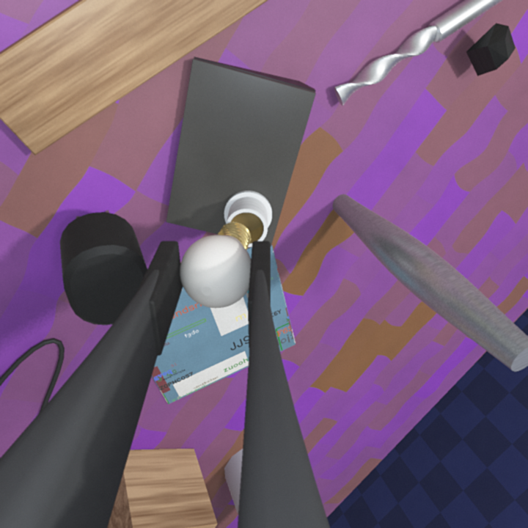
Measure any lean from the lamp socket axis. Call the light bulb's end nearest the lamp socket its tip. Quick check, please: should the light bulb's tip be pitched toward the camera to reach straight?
No
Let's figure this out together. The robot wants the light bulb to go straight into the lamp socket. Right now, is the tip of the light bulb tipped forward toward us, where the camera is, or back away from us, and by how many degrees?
Forward toward us, 3 degrees.
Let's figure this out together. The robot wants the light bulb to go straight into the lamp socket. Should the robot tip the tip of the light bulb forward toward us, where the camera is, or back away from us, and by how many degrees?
Back away from us, 3 degrees.
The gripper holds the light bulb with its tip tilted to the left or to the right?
The tip is tilted to the right.
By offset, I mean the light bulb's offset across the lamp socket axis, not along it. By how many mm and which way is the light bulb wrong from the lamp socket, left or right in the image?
4.3 mm left
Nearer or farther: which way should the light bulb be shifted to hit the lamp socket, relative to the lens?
Nearer
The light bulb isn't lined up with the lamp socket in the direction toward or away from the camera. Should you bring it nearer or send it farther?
Nearer
